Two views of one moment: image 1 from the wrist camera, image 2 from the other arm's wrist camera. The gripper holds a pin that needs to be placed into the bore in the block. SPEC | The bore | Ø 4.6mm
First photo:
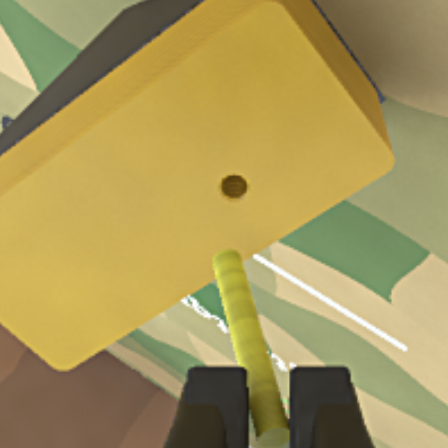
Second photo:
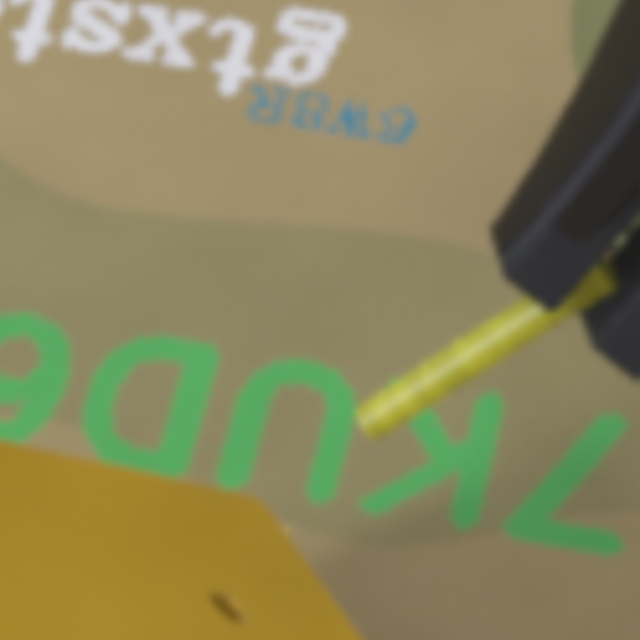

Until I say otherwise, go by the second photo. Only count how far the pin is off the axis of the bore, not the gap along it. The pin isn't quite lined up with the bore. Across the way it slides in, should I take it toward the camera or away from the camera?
toward

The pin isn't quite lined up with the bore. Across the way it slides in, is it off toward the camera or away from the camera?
away

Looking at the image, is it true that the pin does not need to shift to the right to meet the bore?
No

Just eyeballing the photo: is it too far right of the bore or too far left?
It's too far left.

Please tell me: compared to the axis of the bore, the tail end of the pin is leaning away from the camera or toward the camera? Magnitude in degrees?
toward, 6°

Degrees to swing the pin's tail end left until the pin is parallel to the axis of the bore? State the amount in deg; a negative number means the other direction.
16

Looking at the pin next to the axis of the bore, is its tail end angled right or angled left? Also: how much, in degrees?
right, 16°
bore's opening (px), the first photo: (234, 188)
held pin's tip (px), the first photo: (226, 259)
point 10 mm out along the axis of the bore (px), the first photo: (232, 218)
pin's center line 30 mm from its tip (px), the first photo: (274, 435)
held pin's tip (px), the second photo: (368, 423)
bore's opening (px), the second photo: (227, 606)
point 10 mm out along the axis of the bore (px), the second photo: (281, 543)
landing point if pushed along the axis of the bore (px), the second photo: (226, 592)
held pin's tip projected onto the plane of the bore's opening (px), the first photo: (233, 172)
